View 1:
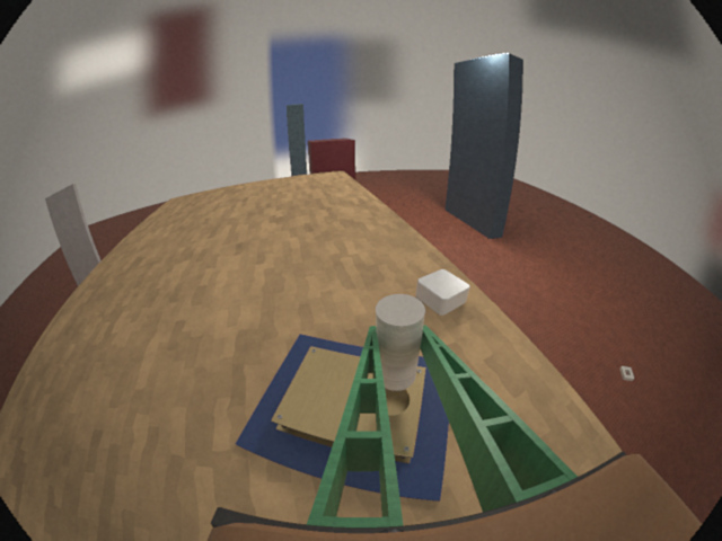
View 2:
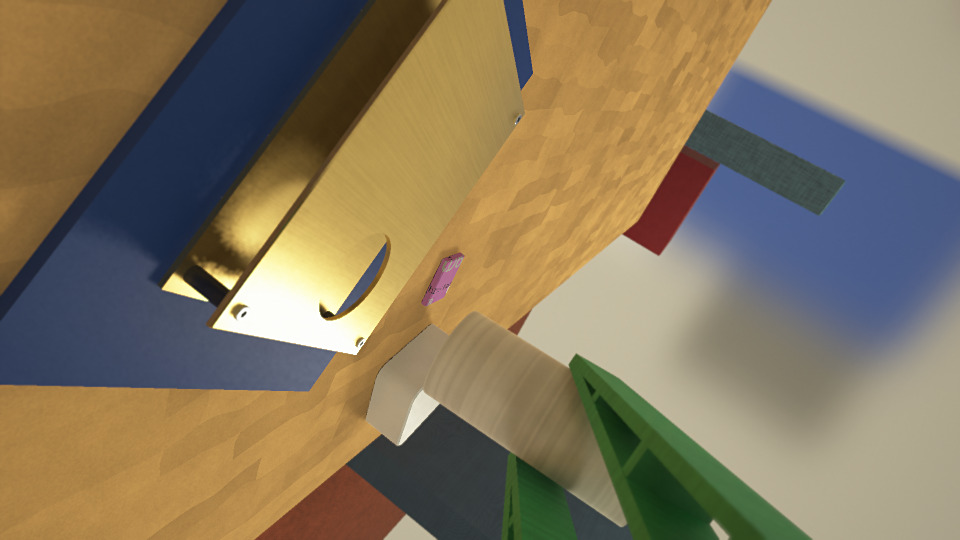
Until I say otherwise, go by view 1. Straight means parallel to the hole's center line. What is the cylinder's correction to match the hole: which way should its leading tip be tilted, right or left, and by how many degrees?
Left, 2.4 degrees
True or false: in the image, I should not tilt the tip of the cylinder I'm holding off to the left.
False
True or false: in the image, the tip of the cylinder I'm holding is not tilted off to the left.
True
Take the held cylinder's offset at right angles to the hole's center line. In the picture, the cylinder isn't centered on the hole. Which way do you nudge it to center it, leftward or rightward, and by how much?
Leftward, 1.3 mm
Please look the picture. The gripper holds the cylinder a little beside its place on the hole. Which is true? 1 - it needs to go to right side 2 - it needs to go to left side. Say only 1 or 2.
2
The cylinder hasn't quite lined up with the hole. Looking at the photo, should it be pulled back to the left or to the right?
It should be pulled back to the left.
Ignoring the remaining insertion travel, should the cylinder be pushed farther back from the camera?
Yes.
